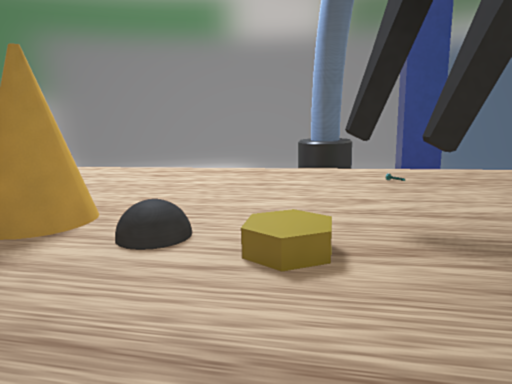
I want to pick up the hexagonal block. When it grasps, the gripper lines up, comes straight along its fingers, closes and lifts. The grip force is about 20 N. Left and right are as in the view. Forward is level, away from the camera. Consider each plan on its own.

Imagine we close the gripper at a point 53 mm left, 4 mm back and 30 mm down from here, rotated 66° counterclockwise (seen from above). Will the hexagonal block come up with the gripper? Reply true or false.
false

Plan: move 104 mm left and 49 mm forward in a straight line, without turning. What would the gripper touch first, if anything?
Nothing

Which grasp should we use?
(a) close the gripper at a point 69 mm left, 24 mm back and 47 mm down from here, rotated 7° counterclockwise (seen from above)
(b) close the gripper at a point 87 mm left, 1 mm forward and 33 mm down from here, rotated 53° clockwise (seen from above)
(a)

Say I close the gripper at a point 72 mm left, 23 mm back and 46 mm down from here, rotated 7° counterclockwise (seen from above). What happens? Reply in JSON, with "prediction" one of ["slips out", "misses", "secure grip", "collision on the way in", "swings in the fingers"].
{"prediction": "secure grip"}

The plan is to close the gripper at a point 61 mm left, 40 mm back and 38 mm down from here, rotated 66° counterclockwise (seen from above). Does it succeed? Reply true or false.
false

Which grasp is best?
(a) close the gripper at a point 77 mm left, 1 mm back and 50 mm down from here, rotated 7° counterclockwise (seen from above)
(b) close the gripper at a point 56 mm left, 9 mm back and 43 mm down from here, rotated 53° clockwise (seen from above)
(b)

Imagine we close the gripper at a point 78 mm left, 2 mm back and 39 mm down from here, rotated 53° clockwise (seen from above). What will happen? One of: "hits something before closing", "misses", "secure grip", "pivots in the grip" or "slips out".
slips out

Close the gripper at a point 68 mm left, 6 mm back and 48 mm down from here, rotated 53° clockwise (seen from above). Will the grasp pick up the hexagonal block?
Yes

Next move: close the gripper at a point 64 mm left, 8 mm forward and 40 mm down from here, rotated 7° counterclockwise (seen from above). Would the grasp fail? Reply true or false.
true

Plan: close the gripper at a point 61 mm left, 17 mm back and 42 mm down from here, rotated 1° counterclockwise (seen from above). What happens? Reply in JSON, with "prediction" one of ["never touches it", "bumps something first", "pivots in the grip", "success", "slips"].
{"prediction": "success"}

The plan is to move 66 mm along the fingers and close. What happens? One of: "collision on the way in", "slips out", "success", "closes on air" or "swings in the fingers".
collision on the way in
